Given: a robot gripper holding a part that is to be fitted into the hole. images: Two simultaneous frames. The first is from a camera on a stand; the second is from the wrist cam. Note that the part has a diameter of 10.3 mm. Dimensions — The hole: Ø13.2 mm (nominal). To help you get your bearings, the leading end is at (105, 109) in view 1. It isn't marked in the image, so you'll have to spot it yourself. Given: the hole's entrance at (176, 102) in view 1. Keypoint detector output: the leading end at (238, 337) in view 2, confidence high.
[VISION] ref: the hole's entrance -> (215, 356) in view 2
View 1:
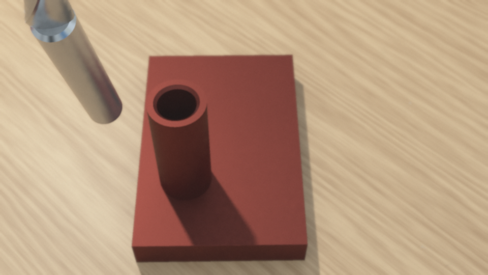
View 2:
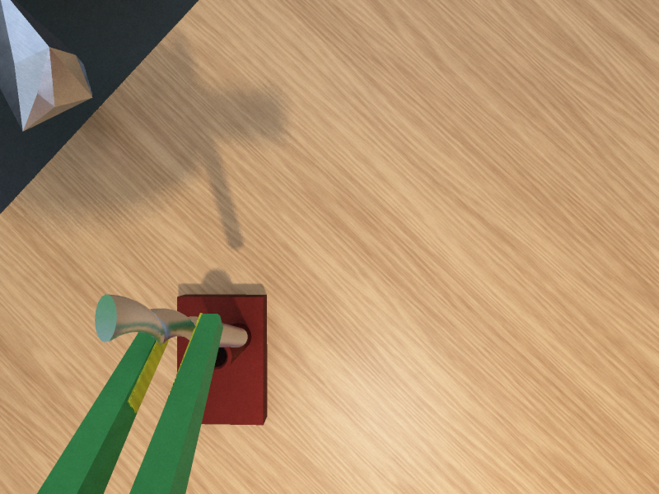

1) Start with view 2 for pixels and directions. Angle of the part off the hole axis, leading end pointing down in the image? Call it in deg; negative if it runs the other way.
+16
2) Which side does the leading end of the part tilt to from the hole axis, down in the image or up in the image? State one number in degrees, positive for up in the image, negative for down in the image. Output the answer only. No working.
-16
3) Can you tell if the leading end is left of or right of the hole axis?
Right
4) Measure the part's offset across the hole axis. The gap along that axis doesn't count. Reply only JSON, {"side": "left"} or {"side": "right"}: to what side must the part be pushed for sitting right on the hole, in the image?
{"side": "left"}
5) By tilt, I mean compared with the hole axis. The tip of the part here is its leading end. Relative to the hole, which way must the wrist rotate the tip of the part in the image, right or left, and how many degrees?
Right, 2 degrees
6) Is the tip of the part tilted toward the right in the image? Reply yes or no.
no
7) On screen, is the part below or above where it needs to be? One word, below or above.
above
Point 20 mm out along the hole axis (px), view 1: (171, 61)
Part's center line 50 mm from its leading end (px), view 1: (55, 25)
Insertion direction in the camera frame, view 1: [0.00, 0.58, 0.81]
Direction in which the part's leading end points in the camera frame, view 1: [0.03, 0.33, 0.94]
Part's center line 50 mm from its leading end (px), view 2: (208, 333)
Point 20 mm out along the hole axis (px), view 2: (201, 368)
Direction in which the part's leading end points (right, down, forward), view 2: [0.00, 0.29, 0.96]
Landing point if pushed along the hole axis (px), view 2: (246, 330)
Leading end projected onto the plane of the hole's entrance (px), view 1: (114, 141)
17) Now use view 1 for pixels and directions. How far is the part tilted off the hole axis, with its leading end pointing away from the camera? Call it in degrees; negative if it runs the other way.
+15
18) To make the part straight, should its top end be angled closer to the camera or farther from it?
It should be angled farther from the camera.
